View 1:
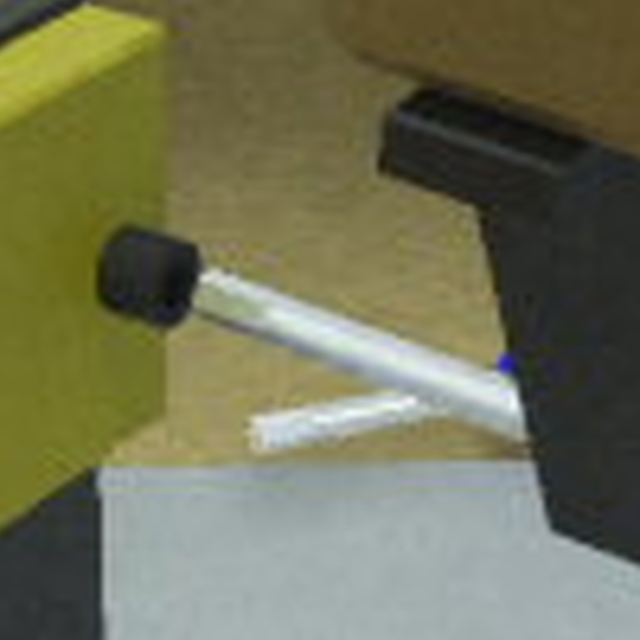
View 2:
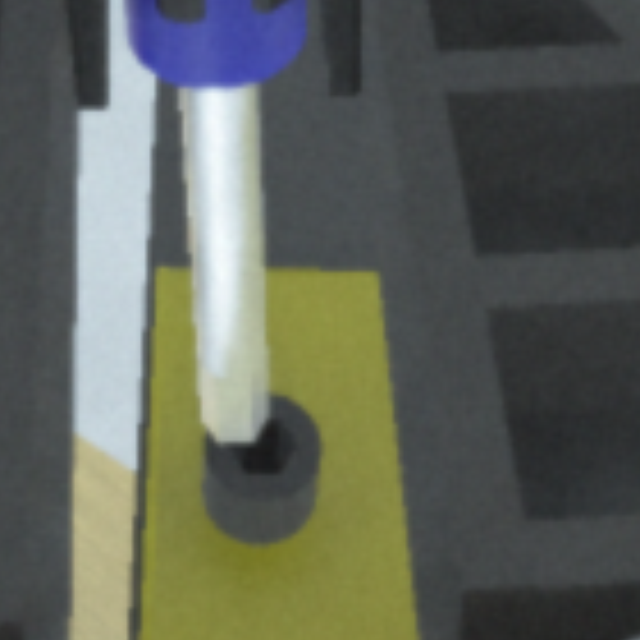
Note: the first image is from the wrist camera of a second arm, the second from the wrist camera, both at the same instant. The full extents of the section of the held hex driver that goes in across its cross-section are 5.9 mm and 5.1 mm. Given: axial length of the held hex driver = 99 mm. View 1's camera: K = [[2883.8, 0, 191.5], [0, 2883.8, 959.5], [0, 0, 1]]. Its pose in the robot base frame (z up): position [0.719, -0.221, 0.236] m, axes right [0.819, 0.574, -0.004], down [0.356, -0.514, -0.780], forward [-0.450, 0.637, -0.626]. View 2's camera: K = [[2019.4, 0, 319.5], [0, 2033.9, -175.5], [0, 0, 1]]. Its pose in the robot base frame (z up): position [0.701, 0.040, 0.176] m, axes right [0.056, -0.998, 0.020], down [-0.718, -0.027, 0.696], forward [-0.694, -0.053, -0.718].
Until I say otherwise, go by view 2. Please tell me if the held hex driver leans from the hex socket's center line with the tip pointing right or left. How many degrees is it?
3.5 degrees right

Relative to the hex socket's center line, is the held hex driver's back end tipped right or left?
left

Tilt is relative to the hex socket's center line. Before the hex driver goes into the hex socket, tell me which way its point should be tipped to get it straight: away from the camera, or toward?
Away

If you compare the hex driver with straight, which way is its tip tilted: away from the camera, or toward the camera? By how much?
Toward the camera, 5.2 degrees
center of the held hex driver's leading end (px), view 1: [201, 292]
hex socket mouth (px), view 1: [176, 285]
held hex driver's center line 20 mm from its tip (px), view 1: [348, 347]
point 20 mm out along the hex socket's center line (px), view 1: [319, 329]
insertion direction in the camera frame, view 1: [-0.82, -0.36, 0.45]
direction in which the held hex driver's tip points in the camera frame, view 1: [-0.85, -0.40, 0.35]
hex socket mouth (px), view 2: [262, 445]
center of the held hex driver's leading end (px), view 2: [235, 419]
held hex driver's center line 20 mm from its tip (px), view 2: [228, 273]
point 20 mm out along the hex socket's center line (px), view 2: [271, 320]
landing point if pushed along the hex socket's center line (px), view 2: [234, 430]
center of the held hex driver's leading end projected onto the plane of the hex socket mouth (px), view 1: [188, 288]
